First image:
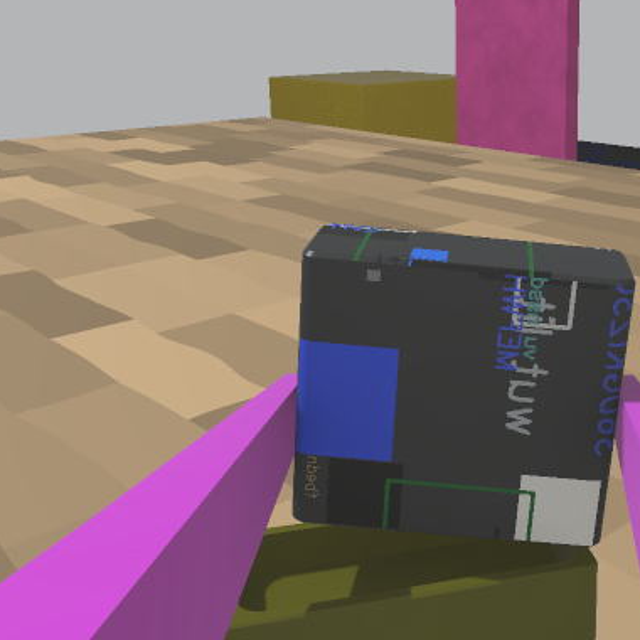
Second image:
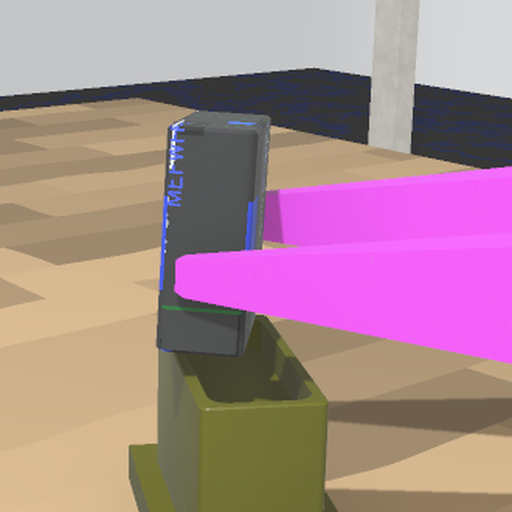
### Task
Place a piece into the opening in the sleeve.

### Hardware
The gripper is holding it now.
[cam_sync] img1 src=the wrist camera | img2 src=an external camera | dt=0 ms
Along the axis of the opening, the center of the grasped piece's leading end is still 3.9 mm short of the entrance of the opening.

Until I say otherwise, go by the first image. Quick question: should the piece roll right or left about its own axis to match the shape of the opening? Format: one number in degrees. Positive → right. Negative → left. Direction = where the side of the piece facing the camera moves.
16.1
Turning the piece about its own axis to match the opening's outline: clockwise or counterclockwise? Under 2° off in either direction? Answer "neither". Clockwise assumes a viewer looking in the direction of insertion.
Counterclockwise
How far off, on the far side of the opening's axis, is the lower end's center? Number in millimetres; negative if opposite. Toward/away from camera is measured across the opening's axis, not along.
6
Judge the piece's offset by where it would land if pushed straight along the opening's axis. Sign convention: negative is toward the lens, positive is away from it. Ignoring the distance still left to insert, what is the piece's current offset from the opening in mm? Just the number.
6
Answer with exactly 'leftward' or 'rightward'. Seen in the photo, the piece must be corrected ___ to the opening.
leftward
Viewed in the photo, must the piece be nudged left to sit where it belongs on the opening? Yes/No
Yes
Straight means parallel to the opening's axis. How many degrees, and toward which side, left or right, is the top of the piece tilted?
5.2 degrees, right
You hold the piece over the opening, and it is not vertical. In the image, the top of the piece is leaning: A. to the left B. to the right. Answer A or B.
B
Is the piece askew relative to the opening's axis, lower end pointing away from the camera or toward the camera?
Away
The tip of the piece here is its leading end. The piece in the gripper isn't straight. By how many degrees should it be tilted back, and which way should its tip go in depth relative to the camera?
2.2°, tip toward the camera
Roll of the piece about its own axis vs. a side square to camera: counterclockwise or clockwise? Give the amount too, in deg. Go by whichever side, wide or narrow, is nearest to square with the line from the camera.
Clockwise, 0.9°
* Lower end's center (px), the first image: (449, 506)
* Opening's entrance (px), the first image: (405, 548)
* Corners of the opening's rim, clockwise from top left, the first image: (235, 538), (540, 495), (581, 558), (236, 615)
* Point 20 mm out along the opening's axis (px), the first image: (402, 435)
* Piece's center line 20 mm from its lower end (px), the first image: (458, 398)
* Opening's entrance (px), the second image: (236, 356)
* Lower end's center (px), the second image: (210, 328)
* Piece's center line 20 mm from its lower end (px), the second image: (216, 238)
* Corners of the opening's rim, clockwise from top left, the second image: (169, 320), (258, 317), (316, 399), (210, 404)
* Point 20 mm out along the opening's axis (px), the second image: (239, 266)
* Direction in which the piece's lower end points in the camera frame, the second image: [-0.06, 0.98, 0.20]
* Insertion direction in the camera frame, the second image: [-0.02, 0.96, 0.29]
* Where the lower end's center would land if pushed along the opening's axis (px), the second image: (210, 345)
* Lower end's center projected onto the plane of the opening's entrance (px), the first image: (449, 527)
